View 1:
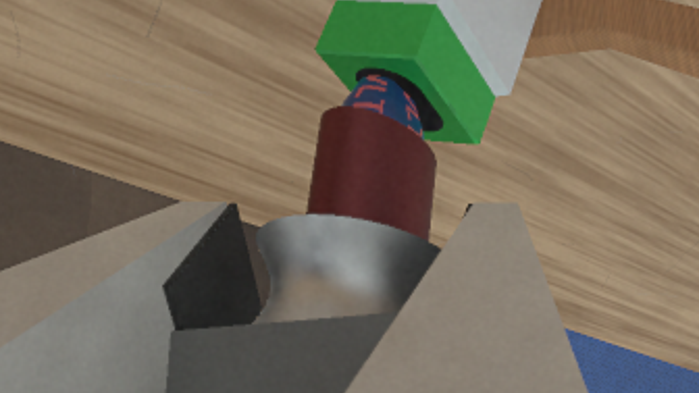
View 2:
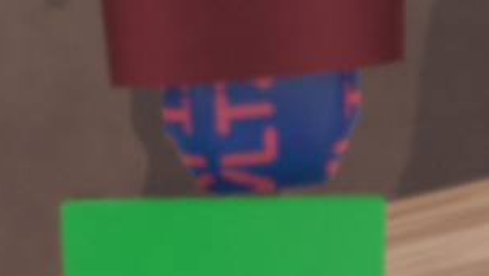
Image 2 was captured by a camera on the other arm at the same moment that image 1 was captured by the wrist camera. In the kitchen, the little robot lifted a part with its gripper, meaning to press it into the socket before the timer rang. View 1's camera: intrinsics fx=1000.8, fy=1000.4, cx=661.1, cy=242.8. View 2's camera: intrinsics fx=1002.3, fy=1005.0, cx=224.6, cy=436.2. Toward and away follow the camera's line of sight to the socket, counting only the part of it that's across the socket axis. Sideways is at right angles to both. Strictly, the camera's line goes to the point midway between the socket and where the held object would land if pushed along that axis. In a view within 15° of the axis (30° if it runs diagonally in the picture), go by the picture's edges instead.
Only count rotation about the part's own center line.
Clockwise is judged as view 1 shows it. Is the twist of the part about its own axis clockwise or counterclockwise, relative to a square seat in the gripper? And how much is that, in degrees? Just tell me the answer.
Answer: counterclockwise, 15 deg
